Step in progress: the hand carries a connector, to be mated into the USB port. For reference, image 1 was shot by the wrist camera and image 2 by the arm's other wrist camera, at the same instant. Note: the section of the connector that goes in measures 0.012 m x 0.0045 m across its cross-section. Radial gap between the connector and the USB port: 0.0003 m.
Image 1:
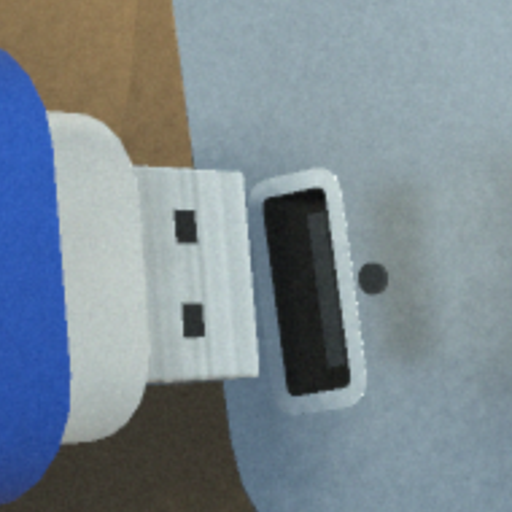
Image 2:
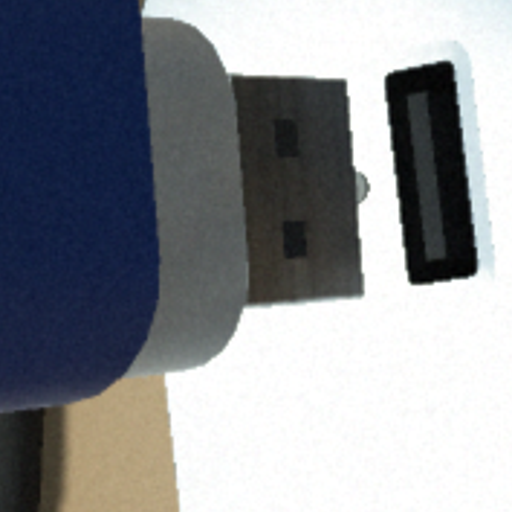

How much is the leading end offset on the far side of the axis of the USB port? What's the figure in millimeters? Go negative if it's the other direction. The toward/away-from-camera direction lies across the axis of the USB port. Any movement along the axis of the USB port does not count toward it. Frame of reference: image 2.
0.7
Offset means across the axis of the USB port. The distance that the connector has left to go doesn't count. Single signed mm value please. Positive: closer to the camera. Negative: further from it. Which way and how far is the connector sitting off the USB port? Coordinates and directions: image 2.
-0.7
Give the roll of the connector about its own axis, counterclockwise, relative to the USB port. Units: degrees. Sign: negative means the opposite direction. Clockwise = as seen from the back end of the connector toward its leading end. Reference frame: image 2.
-3
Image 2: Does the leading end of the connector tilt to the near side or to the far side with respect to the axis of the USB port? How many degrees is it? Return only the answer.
Near side, 1°
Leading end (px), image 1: (223, 277)
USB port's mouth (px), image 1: (306, 292)
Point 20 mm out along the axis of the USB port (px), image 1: (73, 300)
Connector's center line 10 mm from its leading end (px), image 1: (105, 277)
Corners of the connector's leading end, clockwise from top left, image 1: (185, 180), (245, 171), (262, 376), (201, 382)
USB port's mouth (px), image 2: (430, 173)
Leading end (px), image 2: (326, 191)
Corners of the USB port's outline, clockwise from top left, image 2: (382, 72), (454, 57), (480, 276), (408, 288)
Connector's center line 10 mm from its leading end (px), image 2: (200, 194)
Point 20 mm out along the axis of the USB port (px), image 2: (196, 170)
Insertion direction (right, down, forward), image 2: [0.42, 0.02, 0.91]
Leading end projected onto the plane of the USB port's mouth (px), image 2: (420, 191)
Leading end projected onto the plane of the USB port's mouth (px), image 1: (315, 275)
